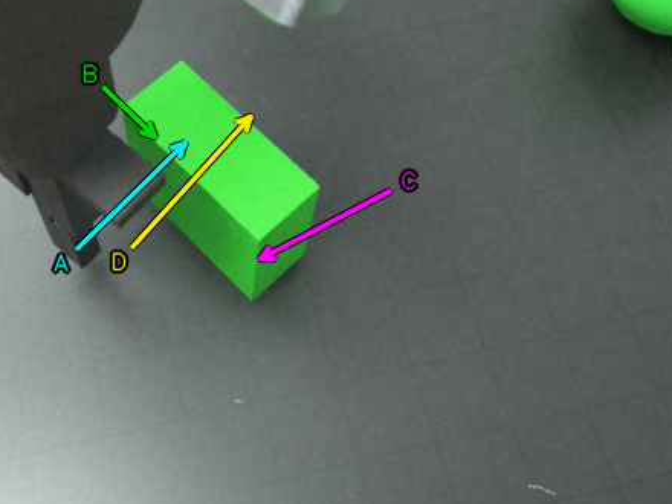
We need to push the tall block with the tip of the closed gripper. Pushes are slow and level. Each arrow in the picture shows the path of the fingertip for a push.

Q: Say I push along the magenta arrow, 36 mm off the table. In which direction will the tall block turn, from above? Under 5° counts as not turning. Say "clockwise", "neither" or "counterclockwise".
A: clockwise
